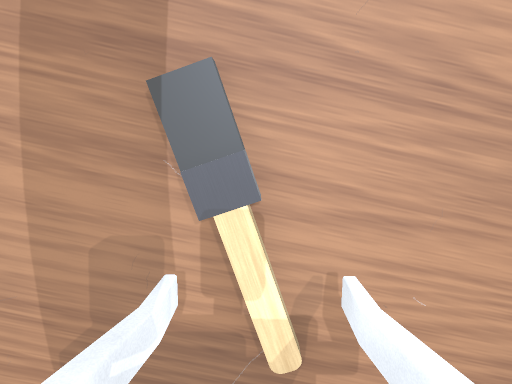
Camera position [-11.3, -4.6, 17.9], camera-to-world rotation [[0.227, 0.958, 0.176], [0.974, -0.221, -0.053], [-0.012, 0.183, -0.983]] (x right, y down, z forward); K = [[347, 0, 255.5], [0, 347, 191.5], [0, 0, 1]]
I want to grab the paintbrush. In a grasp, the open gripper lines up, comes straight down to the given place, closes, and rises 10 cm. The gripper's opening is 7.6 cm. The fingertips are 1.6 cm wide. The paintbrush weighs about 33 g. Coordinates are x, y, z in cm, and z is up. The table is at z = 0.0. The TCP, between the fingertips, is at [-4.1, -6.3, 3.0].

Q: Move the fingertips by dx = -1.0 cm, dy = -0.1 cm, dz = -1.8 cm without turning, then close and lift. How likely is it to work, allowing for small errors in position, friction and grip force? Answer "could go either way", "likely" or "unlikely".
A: could go either way

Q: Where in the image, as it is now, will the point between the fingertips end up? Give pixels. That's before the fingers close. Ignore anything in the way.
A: [253, 257]

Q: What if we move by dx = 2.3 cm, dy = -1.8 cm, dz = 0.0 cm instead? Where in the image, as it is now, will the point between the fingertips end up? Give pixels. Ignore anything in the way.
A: [234, 342]

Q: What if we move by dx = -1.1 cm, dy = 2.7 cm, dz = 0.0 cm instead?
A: [312, 256]

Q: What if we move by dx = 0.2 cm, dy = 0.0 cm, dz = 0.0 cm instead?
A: [260, 294]

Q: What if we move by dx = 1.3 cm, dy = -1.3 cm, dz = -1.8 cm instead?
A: [241, 302]

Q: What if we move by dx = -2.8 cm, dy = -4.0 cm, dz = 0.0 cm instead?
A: [159, 254]
